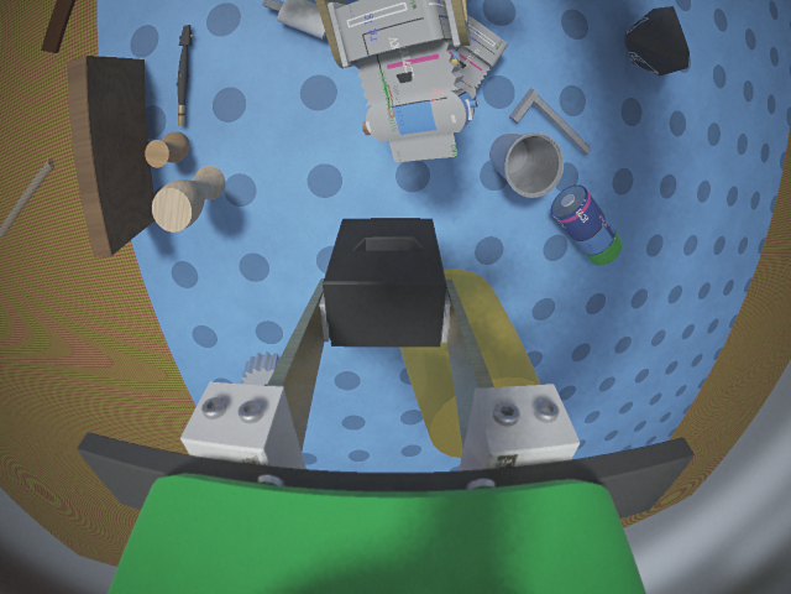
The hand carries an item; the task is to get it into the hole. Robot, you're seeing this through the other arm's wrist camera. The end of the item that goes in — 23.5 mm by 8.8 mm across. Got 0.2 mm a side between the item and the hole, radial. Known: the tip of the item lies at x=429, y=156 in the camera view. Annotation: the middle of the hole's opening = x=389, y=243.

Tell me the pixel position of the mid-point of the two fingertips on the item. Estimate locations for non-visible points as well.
x=404, y=55
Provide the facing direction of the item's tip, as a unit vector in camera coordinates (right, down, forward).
[0.23, 0.80, 0.56]
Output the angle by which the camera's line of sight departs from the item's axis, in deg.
76°
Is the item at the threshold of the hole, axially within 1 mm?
No
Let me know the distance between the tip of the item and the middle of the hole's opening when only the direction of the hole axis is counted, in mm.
28.8 mm
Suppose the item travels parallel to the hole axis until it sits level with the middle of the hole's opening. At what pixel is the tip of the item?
x=426, y=229
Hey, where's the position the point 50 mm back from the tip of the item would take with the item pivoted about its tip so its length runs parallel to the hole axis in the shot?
x=432, y=14
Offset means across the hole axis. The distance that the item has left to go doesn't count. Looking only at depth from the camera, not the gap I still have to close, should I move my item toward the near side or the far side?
Toward the near side.
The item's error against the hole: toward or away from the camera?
Away
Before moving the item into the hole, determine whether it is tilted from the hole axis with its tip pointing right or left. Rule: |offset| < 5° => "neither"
Right
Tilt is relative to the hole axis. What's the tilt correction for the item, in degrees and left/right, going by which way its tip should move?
14° left
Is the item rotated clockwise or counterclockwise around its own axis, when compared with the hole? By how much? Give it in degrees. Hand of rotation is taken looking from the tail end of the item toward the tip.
Clockwise, 24°
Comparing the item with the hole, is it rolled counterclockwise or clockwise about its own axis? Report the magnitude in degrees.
Clockwise, 24°
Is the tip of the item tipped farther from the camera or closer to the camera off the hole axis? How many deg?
0°
